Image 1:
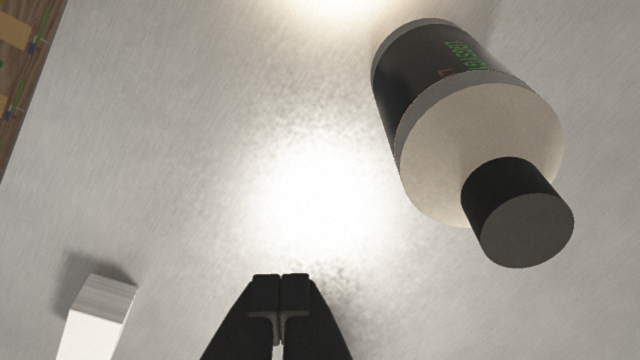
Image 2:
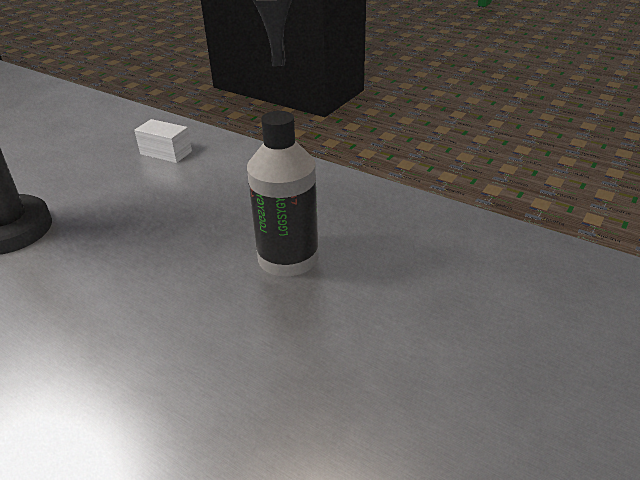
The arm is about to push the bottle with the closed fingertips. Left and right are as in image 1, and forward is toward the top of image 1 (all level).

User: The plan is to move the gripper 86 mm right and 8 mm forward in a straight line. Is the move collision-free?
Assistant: Yes.
